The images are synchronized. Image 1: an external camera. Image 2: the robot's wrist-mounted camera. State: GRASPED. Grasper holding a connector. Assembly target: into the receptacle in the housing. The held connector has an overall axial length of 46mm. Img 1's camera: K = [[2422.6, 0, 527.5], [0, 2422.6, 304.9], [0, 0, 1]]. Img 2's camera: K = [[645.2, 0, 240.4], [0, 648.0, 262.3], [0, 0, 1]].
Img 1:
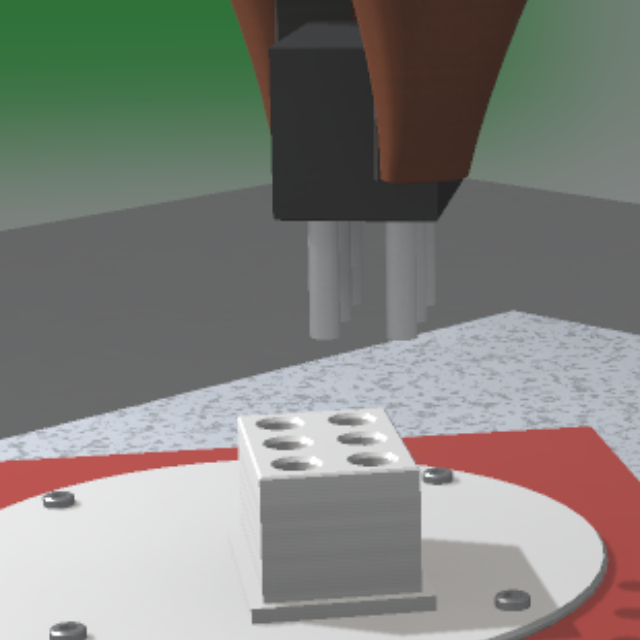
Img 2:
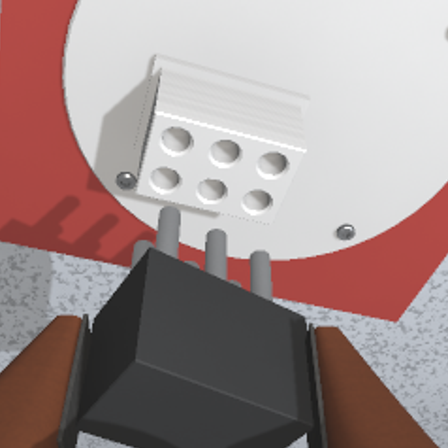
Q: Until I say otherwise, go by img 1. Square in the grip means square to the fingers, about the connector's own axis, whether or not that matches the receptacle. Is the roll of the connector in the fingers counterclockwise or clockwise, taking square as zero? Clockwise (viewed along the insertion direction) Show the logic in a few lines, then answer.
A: Across its tip, its midline runs from (327, 318) to (422, 320)
Square in the fingers, that would run from (329, 323) to (419, 314)
So it's rolled about 29° clockwise
=> clockwise
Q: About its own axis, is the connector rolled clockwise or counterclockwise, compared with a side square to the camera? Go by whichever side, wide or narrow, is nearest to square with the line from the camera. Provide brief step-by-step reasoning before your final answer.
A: Across its tip, its midline runs from (327, 318) to (422, 320)
Square to the camera, that would run from (326, 320) to (422, 318)
So it's rolled about 8° clockwise
=> clockwise
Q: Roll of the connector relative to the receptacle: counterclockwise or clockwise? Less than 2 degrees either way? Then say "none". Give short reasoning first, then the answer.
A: Across its tip, its midline runs from (327, 318) to (422, 320)
Matched to the receptacle, that would run from (327, 321) to (421, 317)
So it's rolled about 16° clockwise
=> clockwise
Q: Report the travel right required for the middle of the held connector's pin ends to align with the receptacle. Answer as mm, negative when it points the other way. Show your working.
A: Tip at (374, 319), receptacle at (325, 440)
Gap along the axis ≈ 20.0 mm
Pushed straight in, it lands at (376, 439)
Its miss has a component of 51.5 px right
Scale that way ≈ 6.21 px/mm
Offset = 51.5 / 6.21 = 8.3 mm
=> -8.3
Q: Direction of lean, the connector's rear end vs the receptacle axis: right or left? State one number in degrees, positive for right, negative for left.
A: 0
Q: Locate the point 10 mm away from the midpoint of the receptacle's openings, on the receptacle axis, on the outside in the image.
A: (324, 380)
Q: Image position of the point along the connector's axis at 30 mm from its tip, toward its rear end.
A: (371, 133)
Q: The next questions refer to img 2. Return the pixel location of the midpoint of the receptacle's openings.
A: (218, 173)
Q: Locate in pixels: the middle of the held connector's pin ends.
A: (202, 252)
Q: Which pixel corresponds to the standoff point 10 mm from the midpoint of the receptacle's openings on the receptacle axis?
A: (217, 199)
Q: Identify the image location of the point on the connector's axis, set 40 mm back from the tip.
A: (195, 401)
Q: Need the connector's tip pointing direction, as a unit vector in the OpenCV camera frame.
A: [-0.01, -0.71, 0.71]
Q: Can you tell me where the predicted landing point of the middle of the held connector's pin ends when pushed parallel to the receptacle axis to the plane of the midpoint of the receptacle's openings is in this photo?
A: (205, 197)
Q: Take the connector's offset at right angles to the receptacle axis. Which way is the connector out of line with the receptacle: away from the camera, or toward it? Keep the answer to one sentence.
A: It is out of line away from the camera.
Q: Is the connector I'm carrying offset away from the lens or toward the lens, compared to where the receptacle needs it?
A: It's offset away from the lens.
